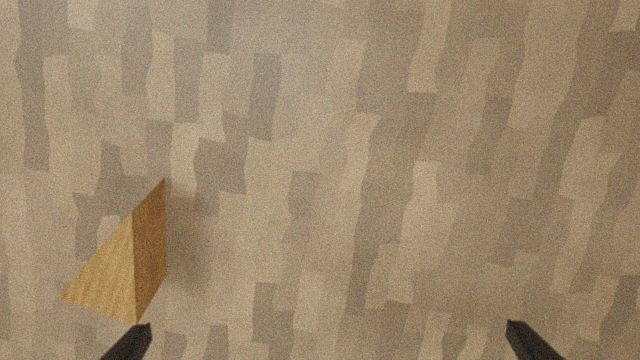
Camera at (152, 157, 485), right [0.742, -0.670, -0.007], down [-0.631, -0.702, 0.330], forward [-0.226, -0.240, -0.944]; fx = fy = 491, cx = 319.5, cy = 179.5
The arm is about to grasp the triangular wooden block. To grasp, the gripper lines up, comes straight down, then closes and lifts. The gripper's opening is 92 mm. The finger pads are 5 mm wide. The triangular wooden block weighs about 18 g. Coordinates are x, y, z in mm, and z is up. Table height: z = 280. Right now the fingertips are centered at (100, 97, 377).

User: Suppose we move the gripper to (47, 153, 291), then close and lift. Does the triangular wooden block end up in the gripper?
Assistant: Yes
